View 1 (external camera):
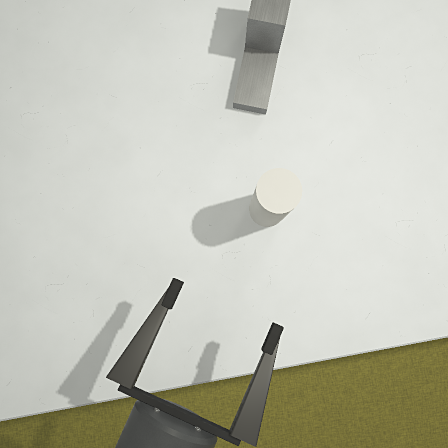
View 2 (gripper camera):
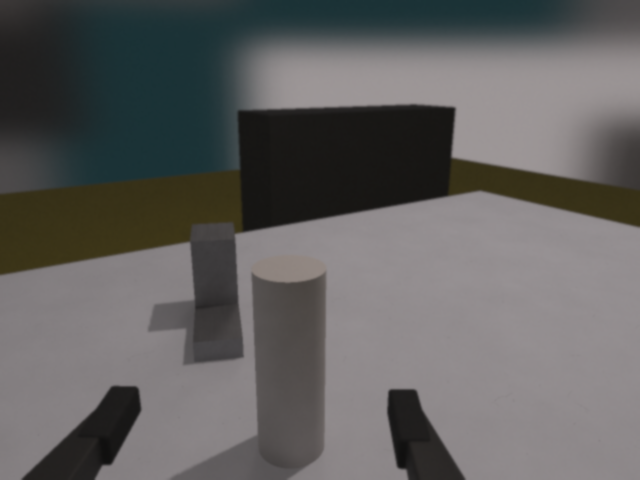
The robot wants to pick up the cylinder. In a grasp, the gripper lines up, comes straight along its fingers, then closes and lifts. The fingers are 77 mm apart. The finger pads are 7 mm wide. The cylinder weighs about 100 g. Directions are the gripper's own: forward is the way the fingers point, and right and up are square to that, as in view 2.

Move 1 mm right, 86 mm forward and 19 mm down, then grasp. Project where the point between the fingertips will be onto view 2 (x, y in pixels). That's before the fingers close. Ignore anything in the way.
[288, 325]

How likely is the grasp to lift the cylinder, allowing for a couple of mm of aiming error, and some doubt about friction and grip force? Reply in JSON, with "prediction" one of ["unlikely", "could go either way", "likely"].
{"prediction": "unlikely"}
